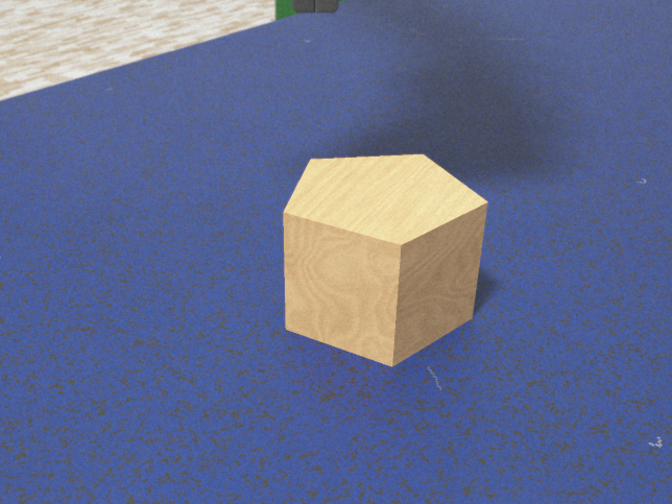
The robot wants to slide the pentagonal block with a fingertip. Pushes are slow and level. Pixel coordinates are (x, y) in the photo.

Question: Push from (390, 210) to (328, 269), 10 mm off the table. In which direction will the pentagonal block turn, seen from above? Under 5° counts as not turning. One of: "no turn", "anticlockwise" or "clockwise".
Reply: anticlockwise
